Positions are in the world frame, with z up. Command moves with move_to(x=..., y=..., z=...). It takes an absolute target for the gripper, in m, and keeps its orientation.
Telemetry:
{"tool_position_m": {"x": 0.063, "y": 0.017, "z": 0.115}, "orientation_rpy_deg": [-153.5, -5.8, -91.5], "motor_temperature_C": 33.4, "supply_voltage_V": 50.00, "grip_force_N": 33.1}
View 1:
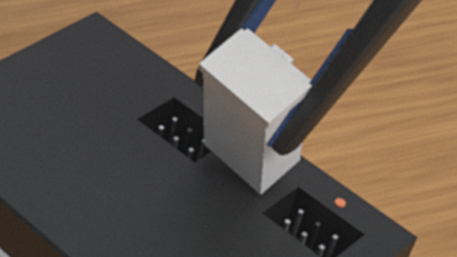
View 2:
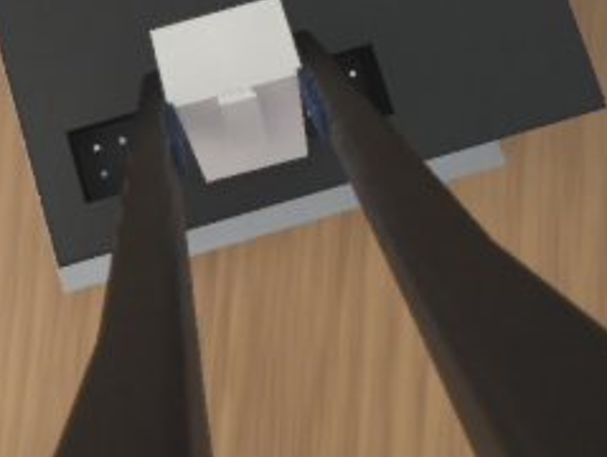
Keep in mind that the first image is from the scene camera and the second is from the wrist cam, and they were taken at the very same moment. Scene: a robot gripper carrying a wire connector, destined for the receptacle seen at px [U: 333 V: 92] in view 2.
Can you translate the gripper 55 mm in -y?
move_to(x=0.063, y=-0.038, z=0.115)
